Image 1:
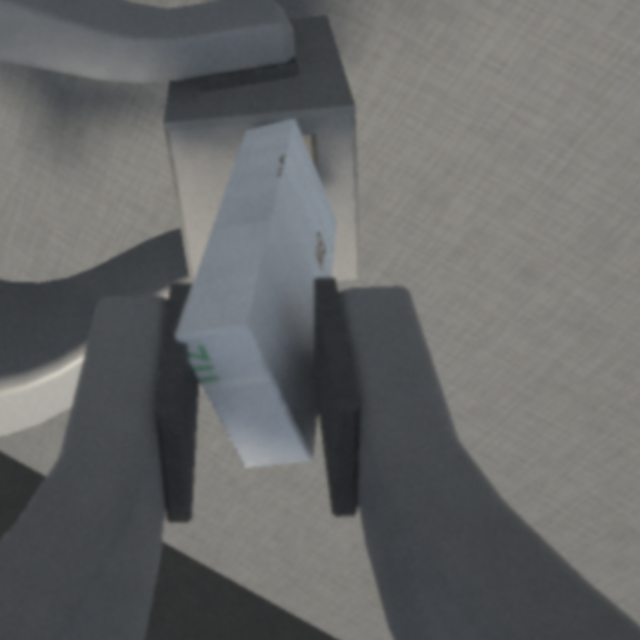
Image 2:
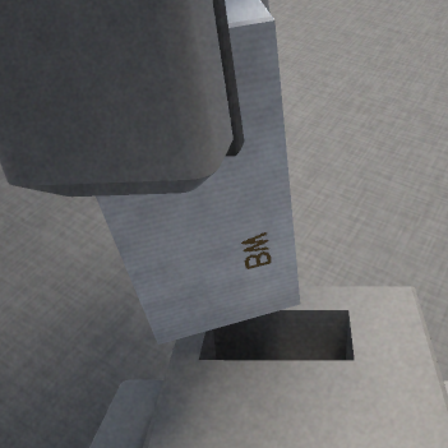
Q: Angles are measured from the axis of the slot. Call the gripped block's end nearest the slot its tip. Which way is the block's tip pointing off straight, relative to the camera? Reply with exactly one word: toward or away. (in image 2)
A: away
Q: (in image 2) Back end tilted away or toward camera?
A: toward
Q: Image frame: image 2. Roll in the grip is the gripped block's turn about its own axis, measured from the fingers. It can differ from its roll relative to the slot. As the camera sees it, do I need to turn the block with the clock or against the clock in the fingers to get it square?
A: with
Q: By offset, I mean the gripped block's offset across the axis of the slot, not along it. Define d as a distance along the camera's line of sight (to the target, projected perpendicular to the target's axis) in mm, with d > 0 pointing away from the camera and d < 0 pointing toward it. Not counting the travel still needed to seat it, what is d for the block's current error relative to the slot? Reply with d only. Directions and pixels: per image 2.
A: 1.2
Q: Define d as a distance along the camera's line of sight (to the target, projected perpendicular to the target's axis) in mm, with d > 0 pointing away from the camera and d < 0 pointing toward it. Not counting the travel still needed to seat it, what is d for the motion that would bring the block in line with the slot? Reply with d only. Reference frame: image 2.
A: -1.2
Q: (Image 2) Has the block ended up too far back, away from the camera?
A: Yes
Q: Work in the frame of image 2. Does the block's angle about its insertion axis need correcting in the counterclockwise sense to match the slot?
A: No.
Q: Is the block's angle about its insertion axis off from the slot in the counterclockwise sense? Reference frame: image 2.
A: Yes.
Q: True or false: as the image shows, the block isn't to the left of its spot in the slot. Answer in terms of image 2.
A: False
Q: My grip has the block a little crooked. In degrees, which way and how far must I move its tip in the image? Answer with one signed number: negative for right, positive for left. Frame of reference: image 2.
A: 4.6°
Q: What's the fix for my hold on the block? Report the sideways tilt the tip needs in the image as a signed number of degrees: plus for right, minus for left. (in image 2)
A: -4.6°
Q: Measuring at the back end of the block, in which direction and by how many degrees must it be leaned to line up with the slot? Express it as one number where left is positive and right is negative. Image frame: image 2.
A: -4.6°
